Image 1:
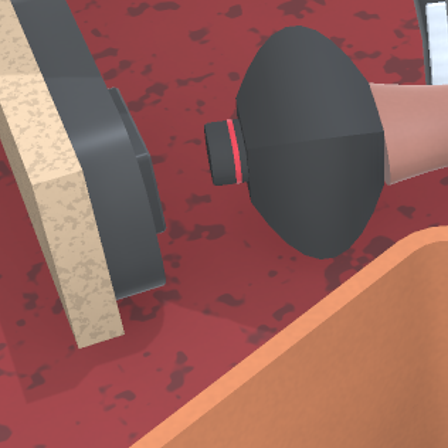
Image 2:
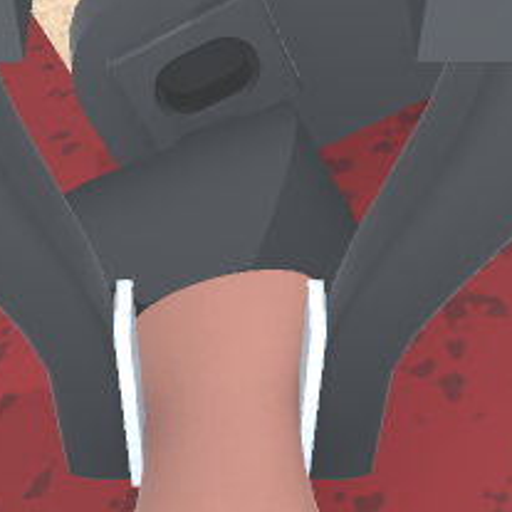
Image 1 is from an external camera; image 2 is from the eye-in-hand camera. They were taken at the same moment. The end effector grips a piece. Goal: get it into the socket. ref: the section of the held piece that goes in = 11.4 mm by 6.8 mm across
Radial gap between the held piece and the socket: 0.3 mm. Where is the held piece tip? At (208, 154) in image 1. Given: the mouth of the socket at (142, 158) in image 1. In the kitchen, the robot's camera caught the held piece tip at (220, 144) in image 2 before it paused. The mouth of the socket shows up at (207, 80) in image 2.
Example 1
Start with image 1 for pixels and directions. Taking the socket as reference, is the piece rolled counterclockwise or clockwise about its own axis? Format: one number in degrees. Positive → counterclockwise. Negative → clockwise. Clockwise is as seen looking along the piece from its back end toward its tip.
2.2
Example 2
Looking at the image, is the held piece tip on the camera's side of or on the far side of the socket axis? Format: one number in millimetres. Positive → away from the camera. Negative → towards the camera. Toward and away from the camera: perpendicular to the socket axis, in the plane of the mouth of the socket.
0.8
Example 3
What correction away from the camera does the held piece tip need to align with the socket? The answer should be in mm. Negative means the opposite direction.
-0.8
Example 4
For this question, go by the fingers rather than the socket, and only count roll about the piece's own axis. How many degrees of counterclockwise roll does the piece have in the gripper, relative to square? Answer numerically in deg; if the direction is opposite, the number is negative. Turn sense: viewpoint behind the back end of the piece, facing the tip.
27.0
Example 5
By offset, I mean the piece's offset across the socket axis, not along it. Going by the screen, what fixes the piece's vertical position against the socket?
Bring it higher
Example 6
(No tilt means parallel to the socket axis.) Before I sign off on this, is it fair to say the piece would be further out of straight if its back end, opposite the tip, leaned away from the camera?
No
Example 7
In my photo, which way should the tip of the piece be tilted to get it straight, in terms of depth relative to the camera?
Toward the camera
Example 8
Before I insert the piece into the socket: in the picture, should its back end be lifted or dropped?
Lifted
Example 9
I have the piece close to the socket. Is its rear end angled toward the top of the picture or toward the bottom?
Bottom
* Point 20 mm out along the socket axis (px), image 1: (266, 121)
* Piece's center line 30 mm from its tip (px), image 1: (400, 130)
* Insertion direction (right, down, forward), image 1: [-0.93, 0.31, -0.19]
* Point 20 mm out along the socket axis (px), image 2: (229, 175)
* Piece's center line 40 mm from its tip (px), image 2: (220, 424)
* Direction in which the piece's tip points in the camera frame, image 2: [0.00, -0.84, 0.55]
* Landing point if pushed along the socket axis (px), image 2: (209, 98)
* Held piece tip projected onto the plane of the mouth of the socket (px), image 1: (146, 173)
